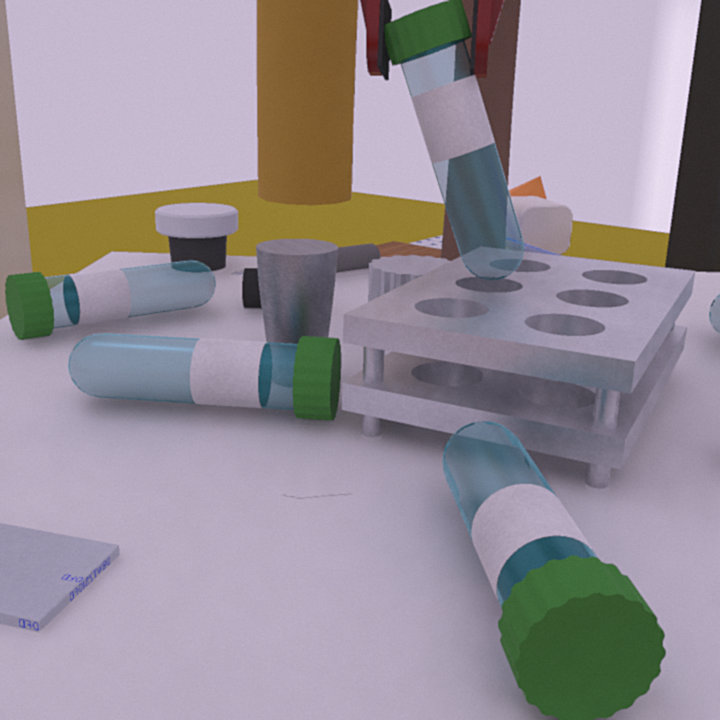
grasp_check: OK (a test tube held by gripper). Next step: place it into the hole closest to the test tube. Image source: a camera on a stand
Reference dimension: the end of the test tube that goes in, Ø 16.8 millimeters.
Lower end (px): (500,277)
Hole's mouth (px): (488,284)
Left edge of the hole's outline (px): (455,282)
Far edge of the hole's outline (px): (489,276)
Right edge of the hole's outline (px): (522,286)
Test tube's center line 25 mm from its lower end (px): (473,187)
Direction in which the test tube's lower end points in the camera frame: [0.32, 0.92, 0.23]
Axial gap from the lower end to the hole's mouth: 2.2 mm
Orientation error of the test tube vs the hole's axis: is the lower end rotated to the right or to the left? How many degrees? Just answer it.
21° right
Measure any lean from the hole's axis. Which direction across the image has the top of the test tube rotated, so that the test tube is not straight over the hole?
Left
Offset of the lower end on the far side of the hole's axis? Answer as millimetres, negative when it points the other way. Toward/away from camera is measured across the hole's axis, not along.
-1.1
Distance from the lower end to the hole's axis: 3.2 mm
